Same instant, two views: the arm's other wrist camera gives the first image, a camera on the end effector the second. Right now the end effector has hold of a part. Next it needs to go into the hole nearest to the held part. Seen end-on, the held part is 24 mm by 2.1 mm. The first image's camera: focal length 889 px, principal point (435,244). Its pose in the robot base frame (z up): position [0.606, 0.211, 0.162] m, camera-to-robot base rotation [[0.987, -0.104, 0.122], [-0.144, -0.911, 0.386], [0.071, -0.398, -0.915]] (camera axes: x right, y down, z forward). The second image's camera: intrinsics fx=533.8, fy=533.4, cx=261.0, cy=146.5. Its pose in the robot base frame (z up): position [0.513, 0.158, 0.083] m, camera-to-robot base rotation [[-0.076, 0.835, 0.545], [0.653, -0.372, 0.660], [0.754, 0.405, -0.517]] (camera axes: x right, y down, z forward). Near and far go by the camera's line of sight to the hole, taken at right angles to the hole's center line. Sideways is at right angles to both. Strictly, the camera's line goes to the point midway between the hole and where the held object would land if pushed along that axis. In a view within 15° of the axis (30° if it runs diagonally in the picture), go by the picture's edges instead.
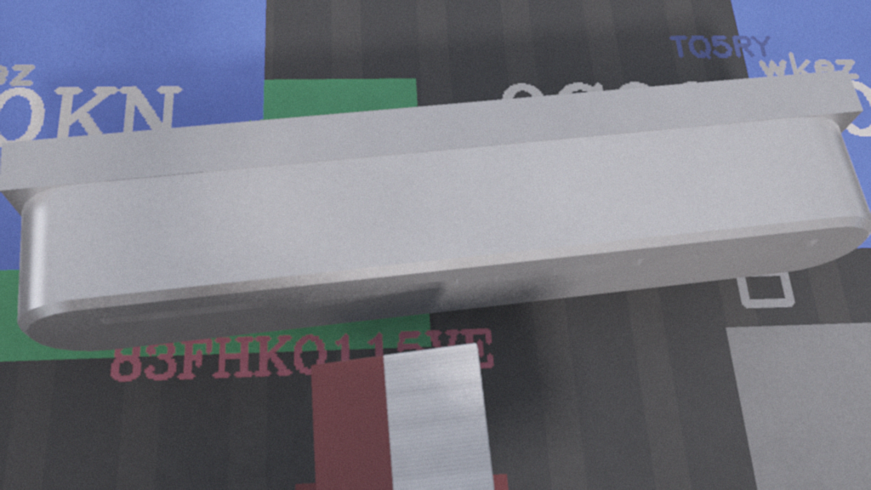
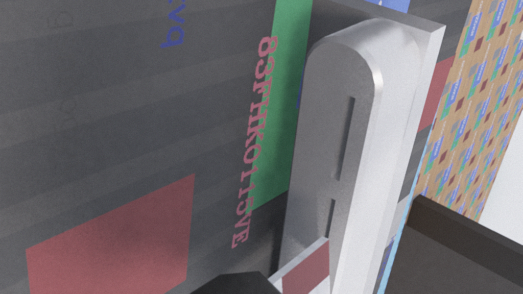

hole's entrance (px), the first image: (381,290)
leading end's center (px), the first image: (394,355)
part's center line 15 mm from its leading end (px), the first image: (402,461)
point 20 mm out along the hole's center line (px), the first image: (397,413)
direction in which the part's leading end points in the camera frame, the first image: [-0.09, -0.91, 0.39]
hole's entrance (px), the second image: (325,232)
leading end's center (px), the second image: (326,277)
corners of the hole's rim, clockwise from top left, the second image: (327,195), (335,200), (323,265), (315,261)
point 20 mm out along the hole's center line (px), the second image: (280,269)
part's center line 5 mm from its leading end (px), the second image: (315,287)
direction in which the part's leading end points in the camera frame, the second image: [0.65, -0.33, 0.69]
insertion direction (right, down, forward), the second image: [0.65, -0.37, 0.66]
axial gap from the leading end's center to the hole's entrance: 14 mm
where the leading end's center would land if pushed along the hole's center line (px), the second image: (355,250)
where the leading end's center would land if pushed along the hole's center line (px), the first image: (382,266)
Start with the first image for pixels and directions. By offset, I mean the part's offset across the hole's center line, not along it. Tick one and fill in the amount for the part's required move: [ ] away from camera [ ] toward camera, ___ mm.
Away from camera, 10 mm
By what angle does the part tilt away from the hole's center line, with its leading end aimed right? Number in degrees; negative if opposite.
3
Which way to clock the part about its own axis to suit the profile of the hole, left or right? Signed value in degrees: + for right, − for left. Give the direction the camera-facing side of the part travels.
12
